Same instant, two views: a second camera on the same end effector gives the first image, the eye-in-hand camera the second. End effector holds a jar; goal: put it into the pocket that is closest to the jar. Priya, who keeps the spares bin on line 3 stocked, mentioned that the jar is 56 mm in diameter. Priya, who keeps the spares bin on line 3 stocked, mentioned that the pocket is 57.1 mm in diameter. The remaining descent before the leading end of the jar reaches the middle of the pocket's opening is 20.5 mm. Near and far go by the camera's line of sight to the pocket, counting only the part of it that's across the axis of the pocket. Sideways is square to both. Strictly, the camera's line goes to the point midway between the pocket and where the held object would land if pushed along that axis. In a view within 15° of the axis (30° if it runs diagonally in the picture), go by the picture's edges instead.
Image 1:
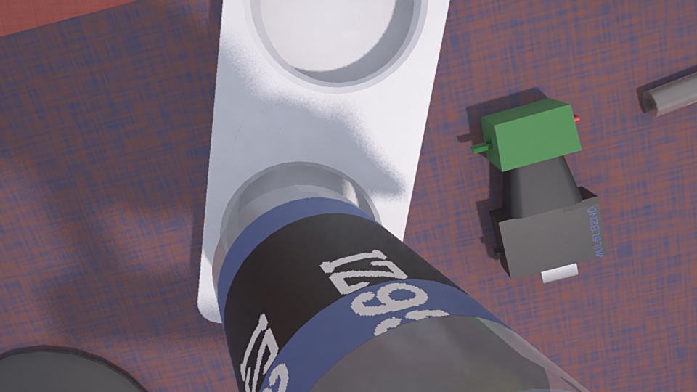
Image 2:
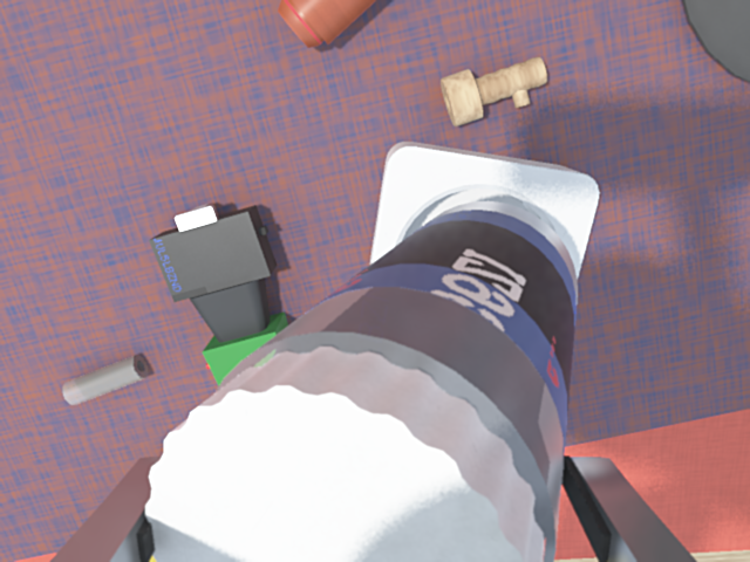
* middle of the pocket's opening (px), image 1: (301, 241)
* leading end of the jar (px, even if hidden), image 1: (296, 264)
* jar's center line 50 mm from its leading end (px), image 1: (345, 338)
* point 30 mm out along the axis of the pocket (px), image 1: (294, 275)
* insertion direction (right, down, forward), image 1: [0.00, -0.28, 0.96]
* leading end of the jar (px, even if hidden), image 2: (486, 286)
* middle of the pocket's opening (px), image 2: (476, 269)
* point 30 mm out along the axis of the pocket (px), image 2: (491, 296)
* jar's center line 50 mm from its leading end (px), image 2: (452, 344)
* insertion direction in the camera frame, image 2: [0.00, -0.29, 0.96]
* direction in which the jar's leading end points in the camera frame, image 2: [0.33, -0.28, 0.90]
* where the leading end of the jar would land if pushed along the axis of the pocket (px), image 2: (476, 268)
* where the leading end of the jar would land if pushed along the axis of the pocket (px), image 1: (301, 242)
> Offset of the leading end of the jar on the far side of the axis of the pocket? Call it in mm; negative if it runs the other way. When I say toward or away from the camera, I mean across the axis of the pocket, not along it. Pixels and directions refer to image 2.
-0.2
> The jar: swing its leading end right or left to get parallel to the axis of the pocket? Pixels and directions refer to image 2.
left
